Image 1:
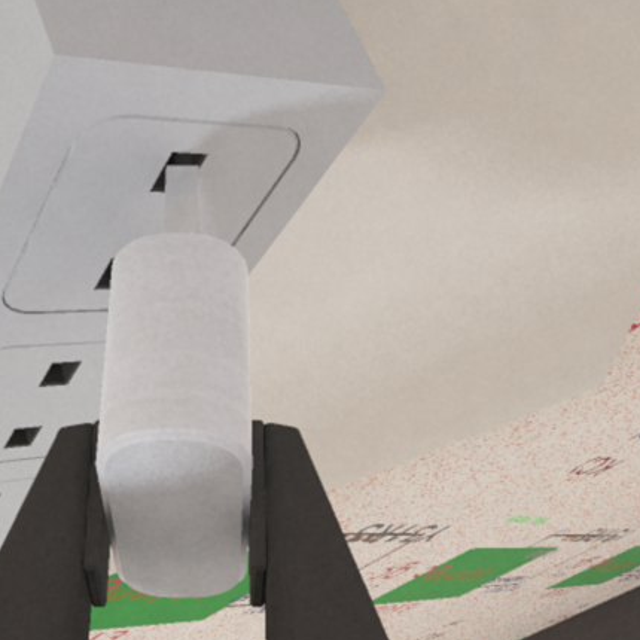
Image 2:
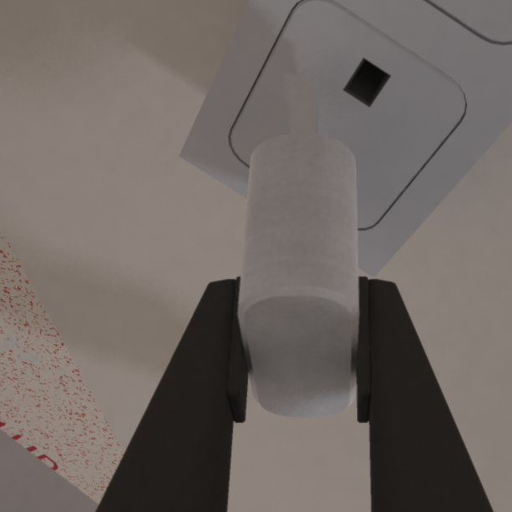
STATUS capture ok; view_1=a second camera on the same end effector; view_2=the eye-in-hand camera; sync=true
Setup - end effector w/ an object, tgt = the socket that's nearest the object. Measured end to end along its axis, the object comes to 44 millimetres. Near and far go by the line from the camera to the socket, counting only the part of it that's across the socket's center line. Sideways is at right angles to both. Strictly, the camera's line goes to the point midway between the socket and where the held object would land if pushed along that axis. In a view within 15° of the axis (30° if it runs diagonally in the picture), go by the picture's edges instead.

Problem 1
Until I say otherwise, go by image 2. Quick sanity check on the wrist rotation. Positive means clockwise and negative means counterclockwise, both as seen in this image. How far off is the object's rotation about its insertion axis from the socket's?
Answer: -25°
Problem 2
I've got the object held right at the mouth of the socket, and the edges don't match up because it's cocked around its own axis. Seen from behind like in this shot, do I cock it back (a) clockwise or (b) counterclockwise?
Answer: a
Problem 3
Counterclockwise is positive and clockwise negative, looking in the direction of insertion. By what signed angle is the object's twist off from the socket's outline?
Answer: +25°
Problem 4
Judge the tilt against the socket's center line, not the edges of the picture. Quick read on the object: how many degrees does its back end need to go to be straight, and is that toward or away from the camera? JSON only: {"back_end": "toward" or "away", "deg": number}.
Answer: {"back_end": "toward", "deg": 2}
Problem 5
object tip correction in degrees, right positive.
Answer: 22
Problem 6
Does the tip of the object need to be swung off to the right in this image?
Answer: Yes.
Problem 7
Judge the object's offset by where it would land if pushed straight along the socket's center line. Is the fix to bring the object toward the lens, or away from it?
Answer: Toward the lens, 2 mm.
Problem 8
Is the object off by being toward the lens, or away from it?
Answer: Away from the lens, 2 mm.
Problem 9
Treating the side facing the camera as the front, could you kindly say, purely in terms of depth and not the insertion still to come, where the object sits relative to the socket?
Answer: Behind it
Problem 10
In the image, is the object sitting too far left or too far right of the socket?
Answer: Left
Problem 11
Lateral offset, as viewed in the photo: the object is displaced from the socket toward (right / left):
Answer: Left
